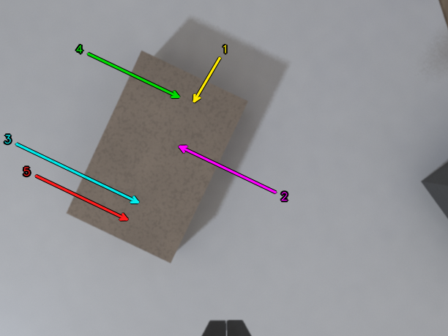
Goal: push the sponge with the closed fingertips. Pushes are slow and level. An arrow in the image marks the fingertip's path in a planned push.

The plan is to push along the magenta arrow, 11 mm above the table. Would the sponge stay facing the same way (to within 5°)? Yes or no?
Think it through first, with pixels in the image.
The push goes from [275, 192] to [179, 146].
In the image, it goes mostly left.
The center of mass is at [159, 157].
The push's line passes above the center of mass.
Pushing left, above the center of mass, turns it counterclockwise.
Answer: No
